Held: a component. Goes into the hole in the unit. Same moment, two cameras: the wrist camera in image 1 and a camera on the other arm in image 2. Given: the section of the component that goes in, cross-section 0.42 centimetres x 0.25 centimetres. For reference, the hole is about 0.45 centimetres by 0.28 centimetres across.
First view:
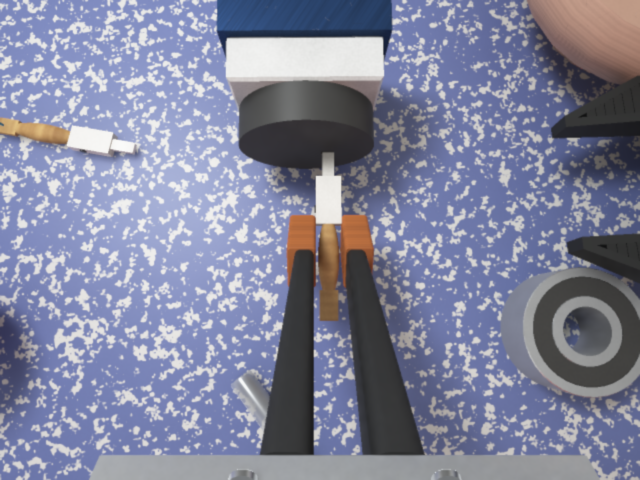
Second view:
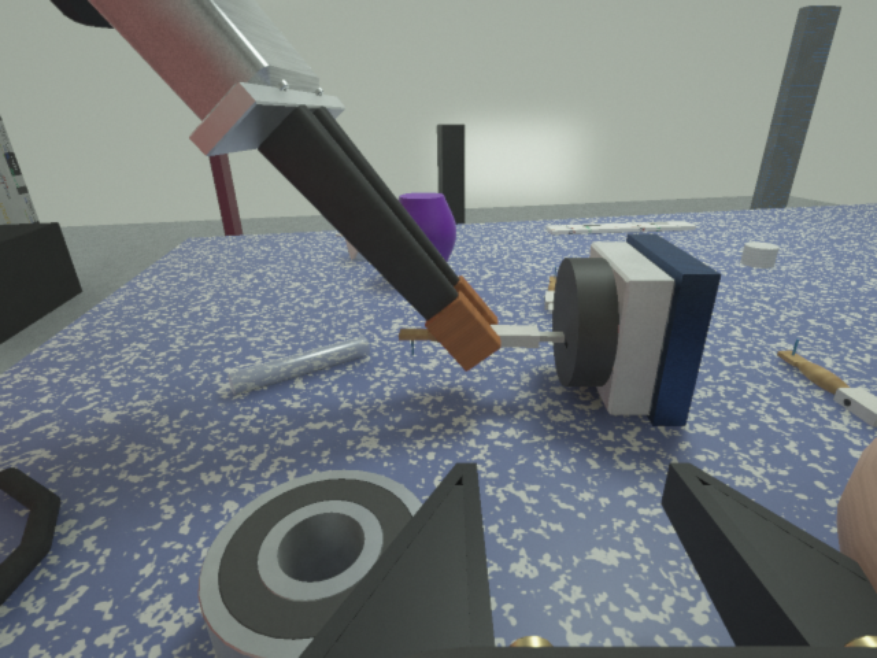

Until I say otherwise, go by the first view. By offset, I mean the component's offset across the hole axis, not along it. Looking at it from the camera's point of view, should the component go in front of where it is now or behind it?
behind
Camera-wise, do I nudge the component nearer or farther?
farther
